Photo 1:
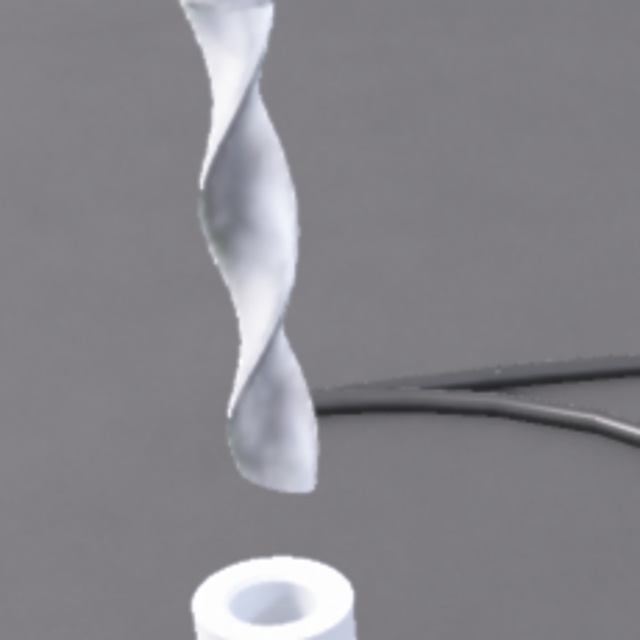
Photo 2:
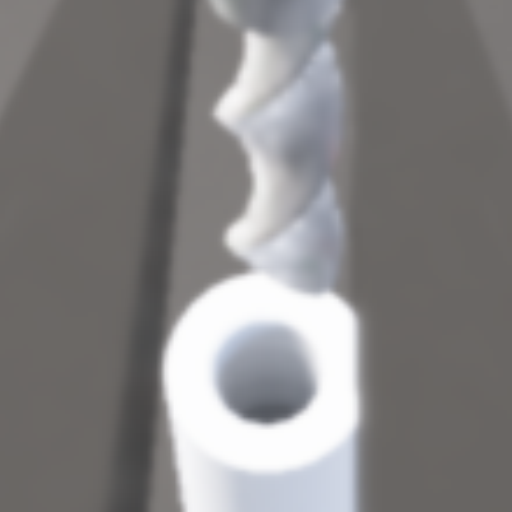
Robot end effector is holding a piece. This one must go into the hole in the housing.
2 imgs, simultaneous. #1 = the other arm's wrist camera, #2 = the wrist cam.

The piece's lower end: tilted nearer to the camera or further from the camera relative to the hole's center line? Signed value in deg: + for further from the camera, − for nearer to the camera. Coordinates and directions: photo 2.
0

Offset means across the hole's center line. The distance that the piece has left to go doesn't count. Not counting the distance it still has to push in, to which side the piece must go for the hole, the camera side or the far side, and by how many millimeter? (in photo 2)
To the camera side, 4 mm.

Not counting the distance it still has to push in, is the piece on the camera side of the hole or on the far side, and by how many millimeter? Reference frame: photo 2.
On the far side, 4 mm.
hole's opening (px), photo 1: (273, 599)
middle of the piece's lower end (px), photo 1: (277, 478)
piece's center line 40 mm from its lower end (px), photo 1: (228, 21)
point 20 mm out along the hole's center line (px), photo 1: (250, 403)
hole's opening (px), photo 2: (268, 369)
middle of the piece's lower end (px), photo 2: (284, 262)
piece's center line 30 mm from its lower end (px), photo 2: (278, 72)
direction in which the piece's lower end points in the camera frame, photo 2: [0.00, 0.56, 0.83]
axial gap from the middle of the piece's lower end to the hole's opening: 0.010 m
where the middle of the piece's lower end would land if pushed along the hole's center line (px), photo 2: (286, 317)
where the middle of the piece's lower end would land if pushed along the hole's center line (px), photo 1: (287, 575)
